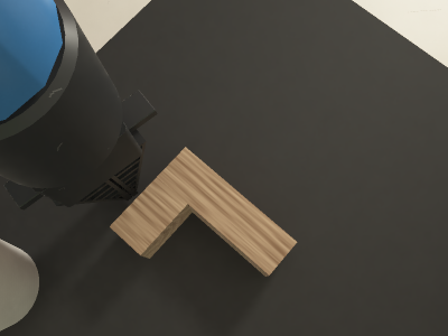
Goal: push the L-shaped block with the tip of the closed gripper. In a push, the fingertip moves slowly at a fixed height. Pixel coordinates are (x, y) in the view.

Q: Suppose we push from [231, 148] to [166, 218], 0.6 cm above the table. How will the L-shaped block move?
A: It slides, and turns counterclockwise by about 45° (seen from above).
